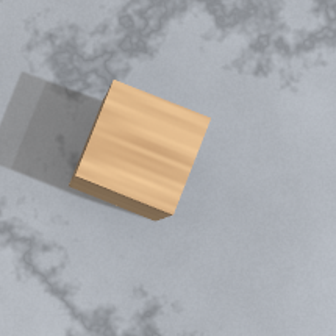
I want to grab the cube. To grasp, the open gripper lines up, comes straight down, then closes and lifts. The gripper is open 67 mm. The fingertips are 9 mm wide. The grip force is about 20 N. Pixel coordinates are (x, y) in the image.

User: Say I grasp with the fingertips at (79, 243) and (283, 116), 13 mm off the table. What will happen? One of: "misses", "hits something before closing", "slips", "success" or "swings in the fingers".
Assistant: slips
